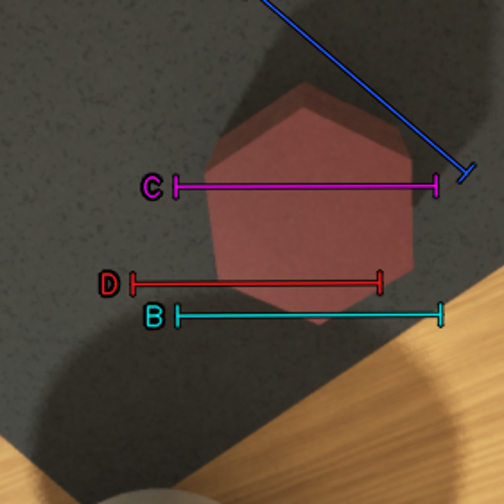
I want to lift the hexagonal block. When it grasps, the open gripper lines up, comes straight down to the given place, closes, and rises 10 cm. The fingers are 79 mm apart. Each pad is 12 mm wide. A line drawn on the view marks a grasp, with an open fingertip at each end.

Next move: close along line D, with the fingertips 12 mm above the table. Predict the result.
It slips out as the fingers close.
